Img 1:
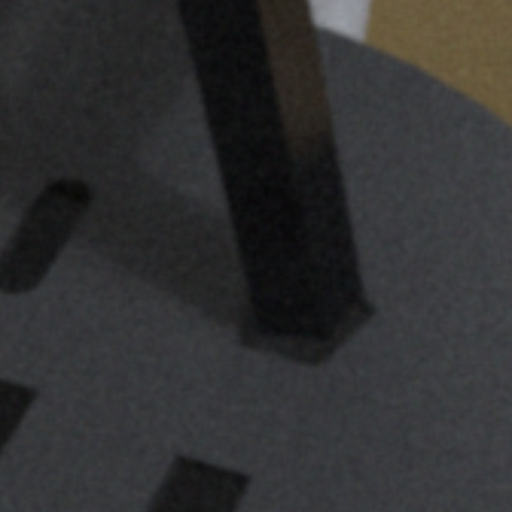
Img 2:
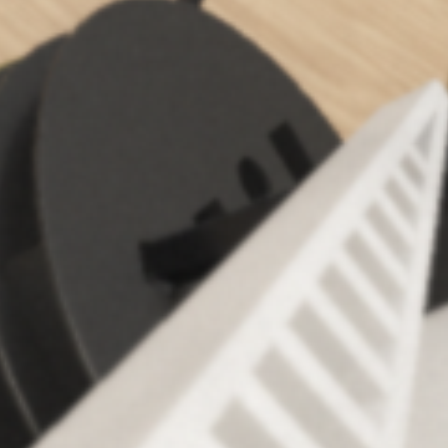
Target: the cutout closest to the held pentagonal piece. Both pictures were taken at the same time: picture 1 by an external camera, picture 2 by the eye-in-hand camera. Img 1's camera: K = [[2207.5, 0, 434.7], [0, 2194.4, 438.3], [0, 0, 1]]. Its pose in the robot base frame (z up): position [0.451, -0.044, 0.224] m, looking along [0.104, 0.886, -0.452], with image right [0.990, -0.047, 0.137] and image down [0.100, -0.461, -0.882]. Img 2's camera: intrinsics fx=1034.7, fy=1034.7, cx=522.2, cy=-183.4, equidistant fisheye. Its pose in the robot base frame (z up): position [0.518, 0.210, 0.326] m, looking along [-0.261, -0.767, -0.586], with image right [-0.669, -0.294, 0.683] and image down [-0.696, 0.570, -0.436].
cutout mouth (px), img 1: (300, 309)
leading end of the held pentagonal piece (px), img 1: (304, 300)
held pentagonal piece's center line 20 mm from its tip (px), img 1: (269, 143)
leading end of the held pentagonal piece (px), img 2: (165, 261)
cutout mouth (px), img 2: (161, 267)
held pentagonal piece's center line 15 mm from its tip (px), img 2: (226, 240)
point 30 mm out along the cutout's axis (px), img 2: (284, 210)
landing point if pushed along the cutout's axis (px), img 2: (159, 264)
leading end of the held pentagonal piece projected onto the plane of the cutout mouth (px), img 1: (306, 311)
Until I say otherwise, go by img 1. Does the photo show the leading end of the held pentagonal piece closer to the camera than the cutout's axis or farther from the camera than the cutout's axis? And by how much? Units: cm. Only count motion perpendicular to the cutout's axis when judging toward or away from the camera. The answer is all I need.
0.03 cm closer
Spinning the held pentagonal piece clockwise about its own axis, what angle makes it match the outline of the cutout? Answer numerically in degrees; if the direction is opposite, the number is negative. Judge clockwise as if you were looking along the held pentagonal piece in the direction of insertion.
12
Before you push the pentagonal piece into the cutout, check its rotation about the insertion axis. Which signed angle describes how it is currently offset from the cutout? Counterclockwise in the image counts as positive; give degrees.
+12°
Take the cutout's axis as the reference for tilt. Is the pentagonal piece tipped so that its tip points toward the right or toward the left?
Its tip points toward the right.
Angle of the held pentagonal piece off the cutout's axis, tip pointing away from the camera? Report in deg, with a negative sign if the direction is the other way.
-5
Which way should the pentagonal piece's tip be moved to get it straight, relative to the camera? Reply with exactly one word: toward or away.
away
